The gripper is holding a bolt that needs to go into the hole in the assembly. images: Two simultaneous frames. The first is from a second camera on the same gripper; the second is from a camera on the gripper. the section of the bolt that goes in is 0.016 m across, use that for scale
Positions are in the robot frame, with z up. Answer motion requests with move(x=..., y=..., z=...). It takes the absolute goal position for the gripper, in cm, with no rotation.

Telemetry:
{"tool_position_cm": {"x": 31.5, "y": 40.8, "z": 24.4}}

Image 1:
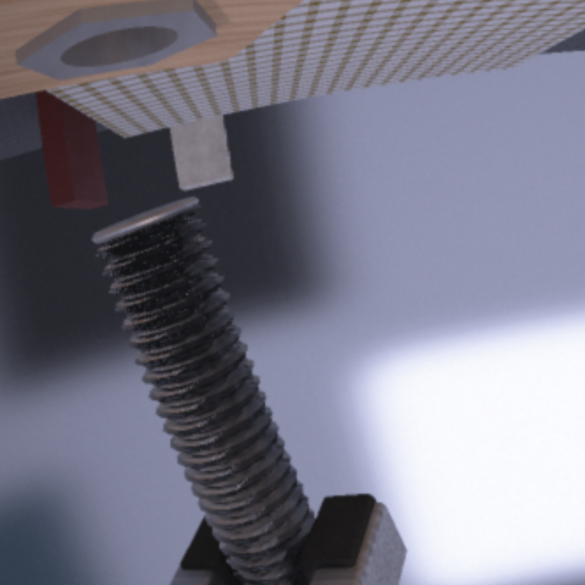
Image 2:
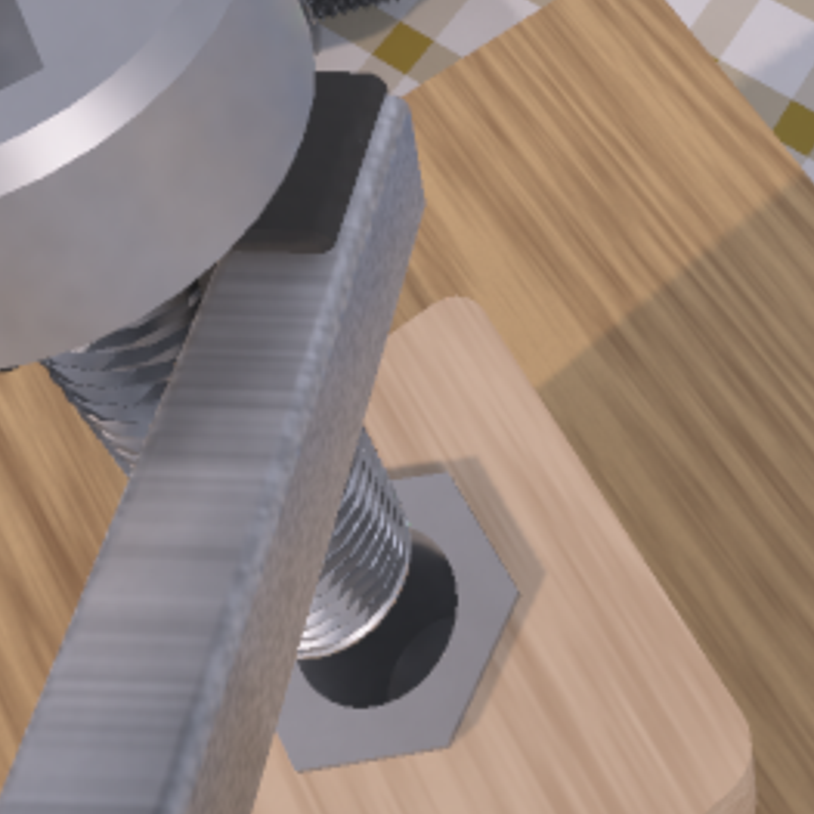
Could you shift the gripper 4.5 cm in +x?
move(x=36.0, y=40.8, z=24.4)

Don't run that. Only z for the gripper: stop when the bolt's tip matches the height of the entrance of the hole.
move(x=31.5, y=40.8, z=22.1)
